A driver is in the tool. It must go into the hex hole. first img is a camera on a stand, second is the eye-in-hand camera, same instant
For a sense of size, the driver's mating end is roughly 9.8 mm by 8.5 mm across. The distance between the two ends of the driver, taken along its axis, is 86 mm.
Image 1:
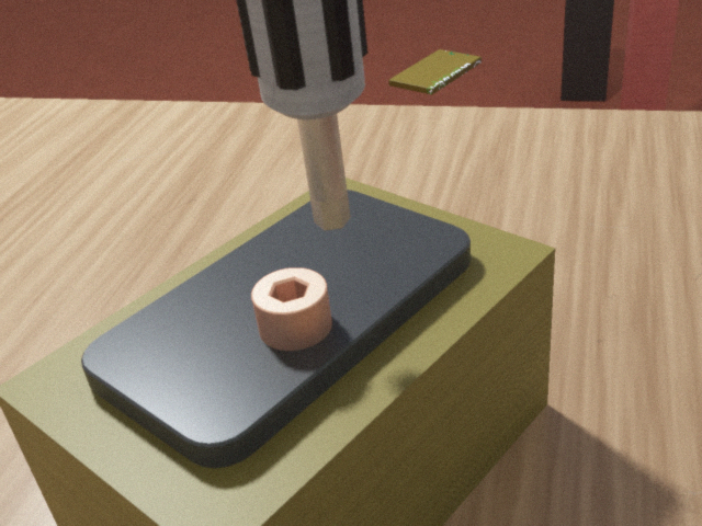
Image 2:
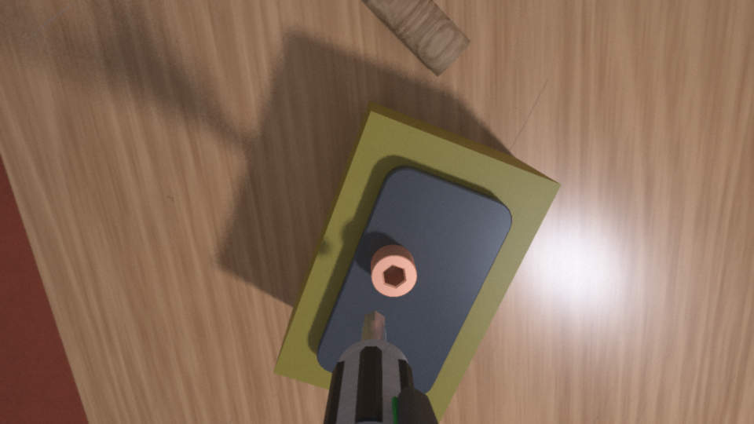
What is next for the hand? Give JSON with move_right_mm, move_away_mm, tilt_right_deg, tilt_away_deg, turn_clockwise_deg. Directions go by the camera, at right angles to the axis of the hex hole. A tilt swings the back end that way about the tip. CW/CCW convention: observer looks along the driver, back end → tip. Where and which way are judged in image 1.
{"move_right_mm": -14.3, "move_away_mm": -7.9, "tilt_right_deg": 1, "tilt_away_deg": 5, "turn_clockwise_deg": -14}
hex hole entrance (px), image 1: (289, 289)
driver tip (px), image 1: (332, 221)
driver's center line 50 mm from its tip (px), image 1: (307, 48)
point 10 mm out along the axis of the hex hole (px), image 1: (283, 258)
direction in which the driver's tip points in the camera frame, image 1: [0.10, 0.77, 0.63]
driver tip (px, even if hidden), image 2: (374, 320)
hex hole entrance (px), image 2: (394, 276)
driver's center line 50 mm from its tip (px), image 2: (372, 390)
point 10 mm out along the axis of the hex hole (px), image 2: (395, 286)
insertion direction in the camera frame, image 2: [-0.02, -0.29, 0.96]
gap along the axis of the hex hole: 14.3 mm
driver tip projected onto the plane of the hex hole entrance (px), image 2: (373, 304)
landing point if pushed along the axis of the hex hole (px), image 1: (338, 264)
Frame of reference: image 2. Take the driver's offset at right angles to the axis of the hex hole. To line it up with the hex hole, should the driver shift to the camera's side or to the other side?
the camera's side
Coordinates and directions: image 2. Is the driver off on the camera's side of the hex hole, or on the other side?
the other side
